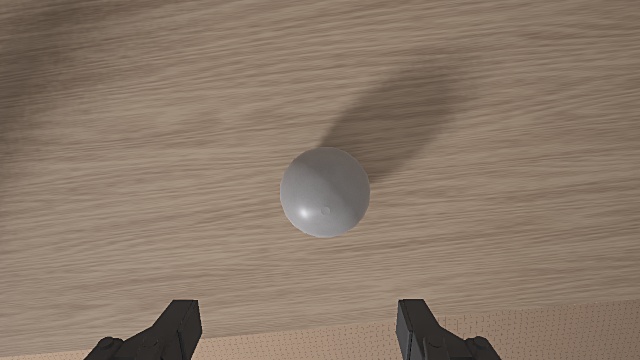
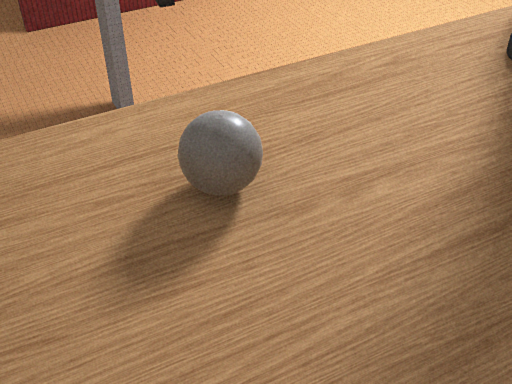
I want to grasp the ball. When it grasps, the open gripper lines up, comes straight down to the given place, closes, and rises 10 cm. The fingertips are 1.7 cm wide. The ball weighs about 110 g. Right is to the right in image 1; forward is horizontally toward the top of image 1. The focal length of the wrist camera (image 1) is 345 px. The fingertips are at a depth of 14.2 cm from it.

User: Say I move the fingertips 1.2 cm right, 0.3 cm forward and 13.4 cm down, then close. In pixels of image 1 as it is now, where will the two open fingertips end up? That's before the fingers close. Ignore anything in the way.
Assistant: [272, 190] and [376, 190]

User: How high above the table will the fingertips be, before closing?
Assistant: 3.4 cm

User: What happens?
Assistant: It's held firmly, and lifts cleanly.
